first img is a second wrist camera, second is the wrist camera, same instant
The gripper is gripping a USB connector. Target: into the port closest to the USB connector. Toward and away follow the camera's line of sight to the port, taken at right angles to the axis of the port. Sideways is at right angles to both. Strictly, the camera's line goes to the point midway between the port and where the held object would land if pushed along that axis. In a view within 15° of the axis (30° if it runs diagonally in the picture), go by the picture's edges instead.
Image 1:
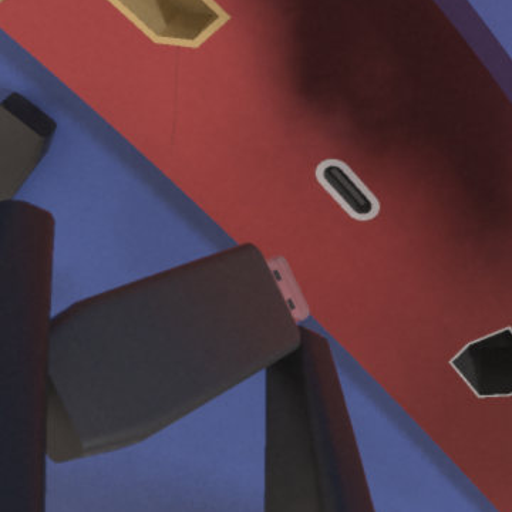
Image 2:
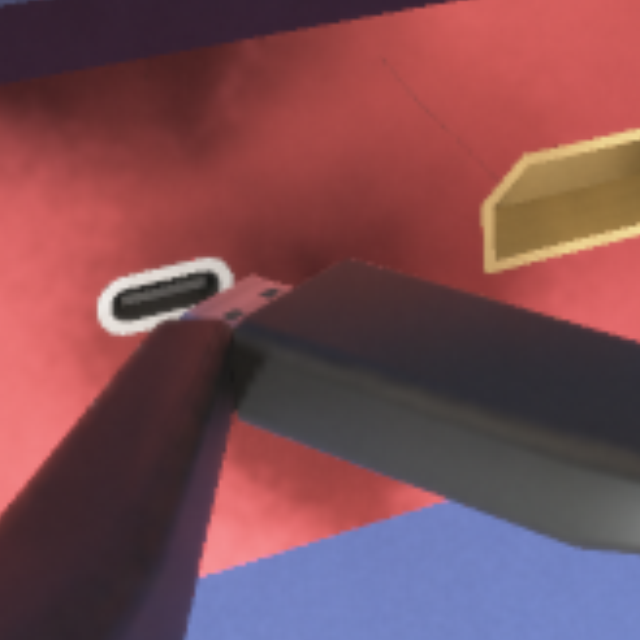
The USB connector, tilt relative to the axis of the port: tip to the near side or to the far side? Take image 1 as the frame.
Far side
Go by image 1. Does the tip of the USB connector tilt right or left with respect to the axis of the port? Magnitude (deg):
Right, 24 degrees
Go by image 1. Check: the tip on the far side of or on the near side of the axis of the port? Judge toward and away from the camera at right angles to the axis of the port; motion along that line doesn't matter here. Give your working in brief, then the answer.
Image 1: tip at [290, 286], port at [348, 190]
Image 2: tip at [216, 309], port at [166, 295]
Let g be the gap along the axis, d the offset away from image 1's camera, and s the offset to the right in image 1
s ≈ -3.8 mm
In image 1 it looks 12.8 mm out along the axis: 0.57 g + 0.82 d + 0.03 s = 12.8
In image 2 it looks 2.6 mm out along the axis: 0.49 g - 0.84 d + 0.23 s = 2.6
Solving: g = 15.6 mm, d = 4.9 mm
So: Far side
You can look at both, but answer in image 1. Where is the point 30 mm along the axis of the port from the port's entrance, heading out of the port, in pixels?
[306, 357]
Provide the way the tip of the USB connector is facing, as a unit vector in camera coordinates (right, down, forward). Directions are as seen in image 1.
[0.64, -0.31, 0.70]
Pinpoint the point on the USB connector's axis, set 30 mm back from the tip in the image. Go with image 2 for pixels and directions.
[595, 435]
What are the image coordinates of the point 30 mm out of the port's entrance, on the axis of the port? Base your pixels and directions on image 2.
[288, 502]
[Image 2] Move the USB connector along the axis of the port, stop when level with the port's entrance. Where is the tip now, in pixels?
[159, 221]
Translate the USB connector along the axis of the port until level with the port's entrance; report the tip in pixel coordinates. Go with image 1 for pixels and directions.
[313, 211]
